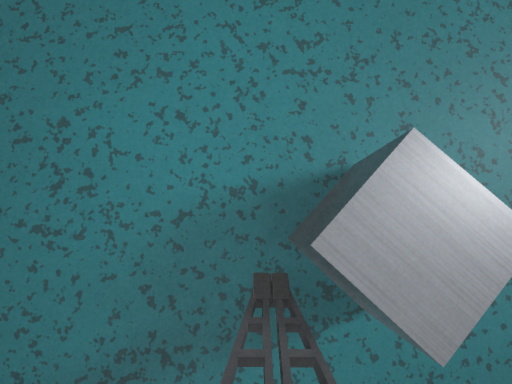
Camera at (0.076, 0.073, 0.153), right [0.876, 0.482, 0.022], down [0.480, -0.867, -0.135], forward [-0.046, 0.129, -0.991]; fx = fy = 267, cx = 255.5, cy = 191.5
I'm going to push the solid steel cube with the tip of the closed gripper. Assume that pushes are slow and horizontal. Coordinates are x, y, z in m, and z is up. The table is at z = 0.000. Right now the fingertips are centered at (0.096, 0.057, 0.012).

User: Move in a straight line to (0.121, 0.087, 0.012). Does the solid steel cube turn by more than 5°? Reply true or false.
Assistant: false
